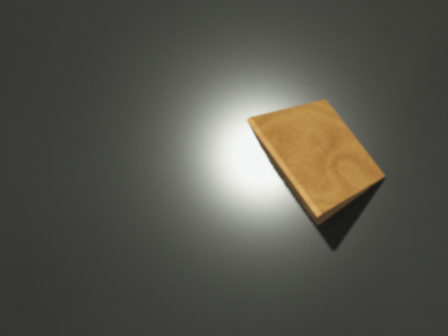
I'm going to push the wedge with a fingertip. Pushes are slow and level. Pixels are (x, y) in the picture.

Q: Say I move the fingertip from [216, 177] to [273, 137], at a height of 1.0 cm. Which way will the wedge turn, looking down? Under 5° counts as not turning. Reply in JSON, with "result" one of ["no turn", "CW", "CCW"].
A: {"result": "CW"}
